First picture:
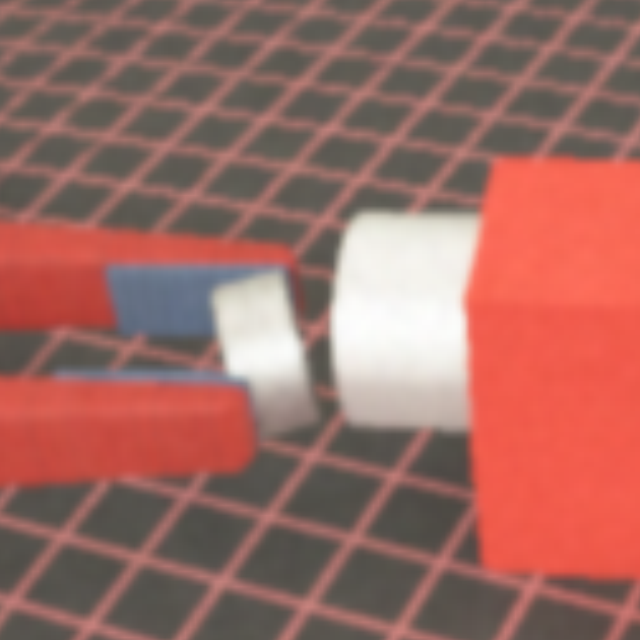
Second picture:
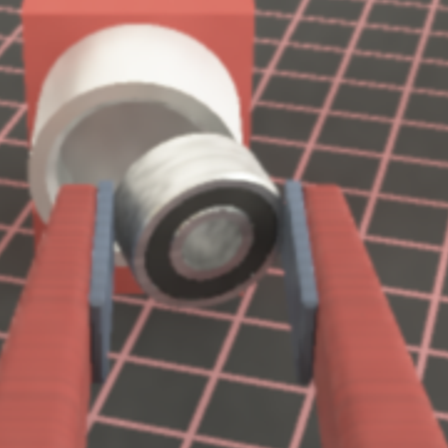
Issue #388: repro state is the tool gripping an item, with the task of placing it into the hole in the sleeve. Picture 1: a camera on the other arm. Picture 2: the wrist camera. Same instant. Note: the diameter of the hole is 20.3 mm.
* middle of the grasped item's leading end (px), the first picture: (300, 345)
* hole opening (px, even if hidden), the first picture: (360, 319)
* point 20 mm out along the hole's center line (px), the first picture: (210, 316)
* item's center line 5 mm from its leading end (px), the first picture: (261, 356)
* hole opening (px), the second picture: (136, 178)
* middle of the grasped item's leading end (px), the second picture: (186, 202)
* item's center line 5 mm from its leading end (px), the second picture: (200, 226)
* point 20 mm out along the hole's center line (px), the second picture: (132, 268)
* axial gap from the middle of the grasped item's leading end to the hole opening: 6 mm
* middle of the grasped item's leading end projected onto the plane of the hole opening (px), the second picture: (185, 175)
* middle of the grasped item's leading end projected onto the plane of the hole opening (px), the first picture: (350, 347)

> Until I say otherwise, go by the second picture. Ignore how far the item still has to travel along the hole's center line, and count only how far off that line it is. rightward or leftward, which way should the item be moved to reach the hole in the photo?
leftward

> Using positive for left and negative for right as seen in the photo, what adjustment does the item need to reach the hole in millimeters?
+6 mm

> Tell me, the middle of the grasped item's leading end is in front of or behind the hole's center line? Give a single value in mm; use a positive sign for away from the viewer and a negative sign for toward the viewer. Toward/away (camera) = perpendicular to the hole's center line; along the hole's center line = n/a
0

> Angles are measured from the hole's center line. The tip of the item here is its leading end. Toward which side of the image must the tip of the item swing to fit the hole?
Right

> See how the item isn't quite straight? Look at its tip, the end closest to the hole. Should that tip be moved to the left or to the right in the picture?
Right

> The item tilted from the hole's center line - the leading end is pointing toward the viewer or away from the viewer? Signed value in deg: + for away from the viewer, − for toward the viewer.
-6

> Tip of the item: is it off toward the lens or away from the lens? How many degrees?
Toward the lens, 6°
